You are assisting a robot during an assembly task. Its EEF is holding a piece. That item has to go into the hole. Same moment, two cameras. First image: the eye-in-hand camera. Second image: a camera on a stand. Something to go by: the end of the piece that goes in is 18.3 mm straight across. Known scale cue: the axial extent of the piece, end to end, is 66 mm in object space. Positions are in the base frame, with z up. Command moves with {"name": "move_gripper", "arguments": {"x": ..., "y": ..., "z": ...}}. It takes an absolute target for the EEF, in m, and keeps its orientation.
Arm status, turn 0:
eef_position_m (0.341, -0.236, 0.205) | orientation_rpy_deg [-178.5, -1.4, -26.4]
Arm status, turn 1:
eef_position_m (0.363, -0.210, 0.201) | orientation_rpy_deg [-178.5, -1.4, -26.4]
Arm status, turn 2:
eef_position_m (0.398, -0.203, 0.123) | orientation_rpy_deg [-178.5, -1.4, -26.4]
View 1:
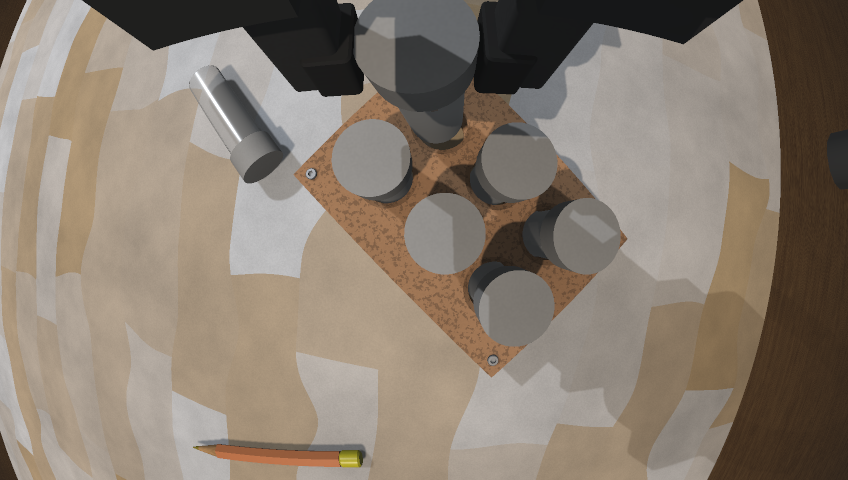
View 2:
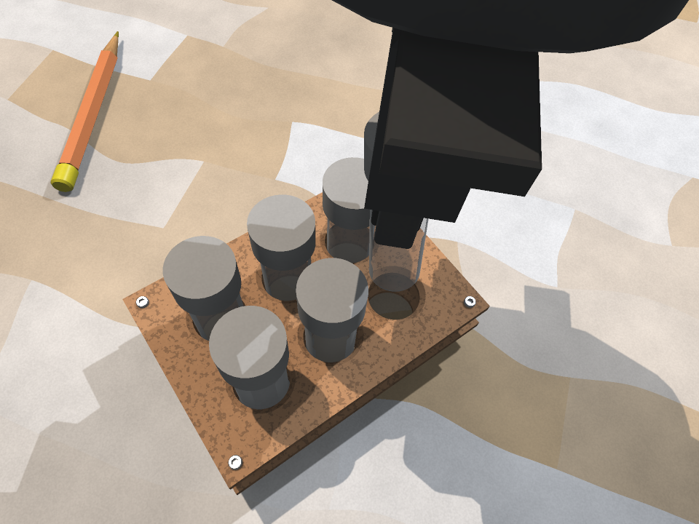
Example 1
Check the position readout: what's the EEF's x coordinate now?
0.398
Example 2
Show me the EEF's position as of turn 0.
(0.341, -0.236, 0.205)
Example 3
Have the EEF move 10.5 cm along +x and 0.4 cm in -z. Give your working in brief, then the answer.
Now at (0.398, -0.203, 0.123)
Move by (0.105, 0.000, -0.004)
x: 0.398 + 0.105 = 0.503
y: -0.203 + 0.000 = -0.203
z: 0.123 - 0.004 = 0.119
Final answer: {"name": "move_gripper", "arguments": {"x": 0.503, "y": -0.203, "z": 0.119}}
